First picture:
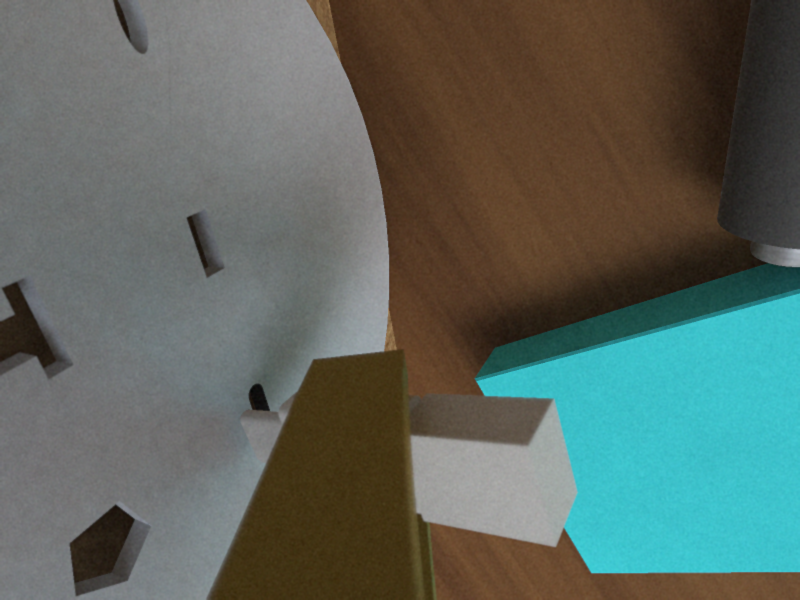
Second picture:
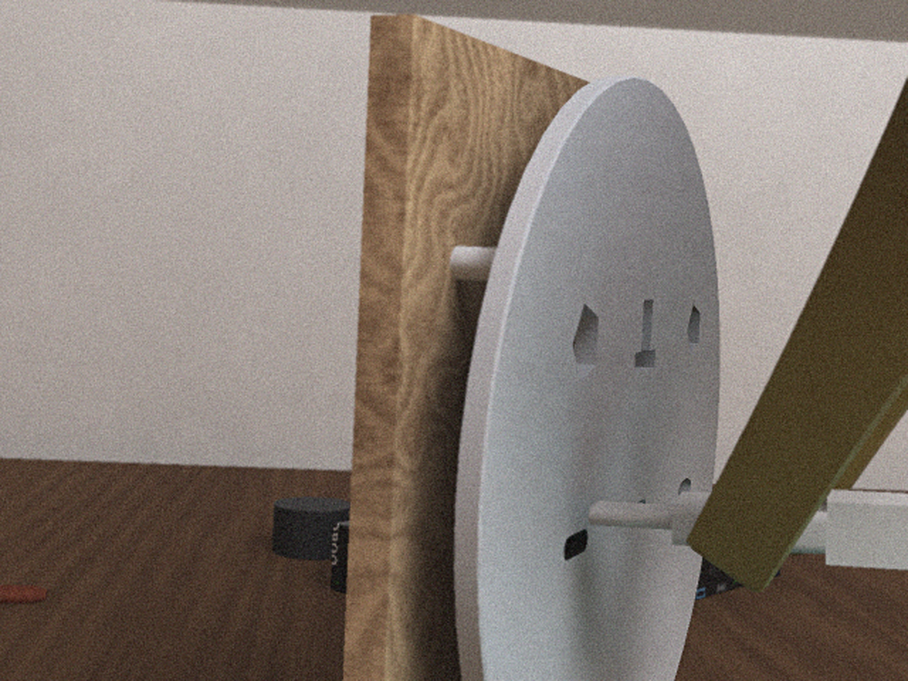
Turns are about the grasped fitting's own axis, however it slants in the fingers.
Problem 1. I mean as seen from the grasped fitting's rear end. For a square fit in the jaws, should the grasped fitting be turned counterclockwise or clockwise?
Counterclockwise
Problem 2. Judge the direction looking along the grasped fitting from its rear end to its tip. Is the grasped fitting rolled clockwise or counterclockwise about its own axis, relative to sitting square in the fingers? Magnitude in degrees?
4° clockwise
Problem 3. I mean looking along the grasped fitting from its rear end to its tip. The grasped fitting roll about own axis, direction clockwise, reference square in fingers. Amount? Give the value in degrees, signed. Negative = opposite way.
4
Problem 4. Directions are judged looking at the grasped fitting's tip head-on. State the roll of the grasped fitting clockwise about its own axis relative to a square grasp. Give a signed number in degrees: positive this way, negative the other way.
-4
